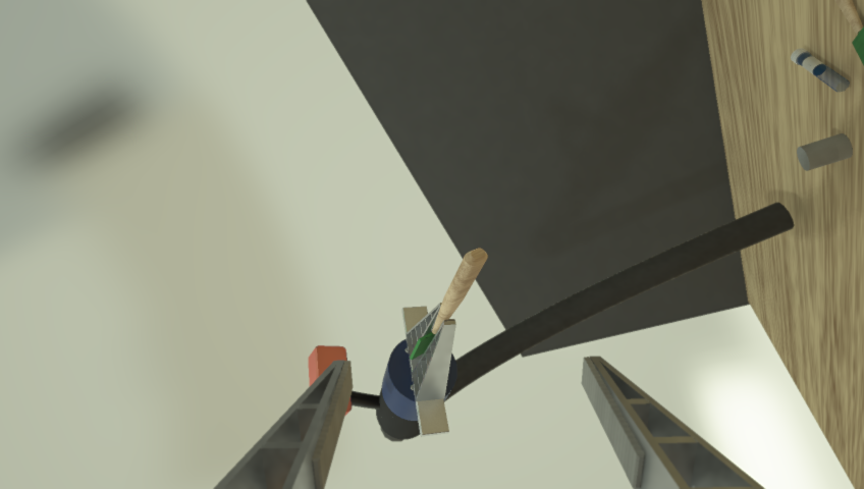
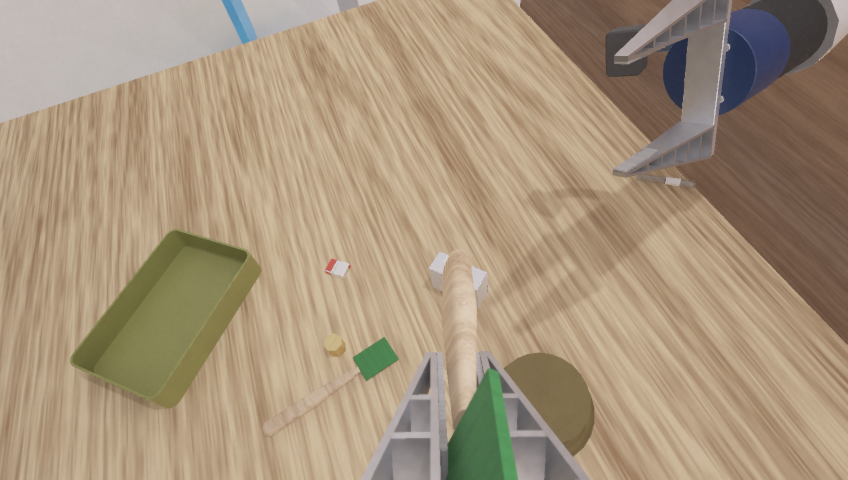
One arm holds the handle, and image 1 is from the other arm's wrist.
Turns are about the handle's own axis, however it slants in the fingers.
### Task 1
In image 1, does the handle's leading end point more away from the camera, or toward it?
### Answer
toward

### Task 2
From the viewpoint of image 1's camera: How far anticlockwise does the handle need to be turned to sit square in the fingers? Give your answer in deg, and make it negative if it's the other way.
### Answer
-24
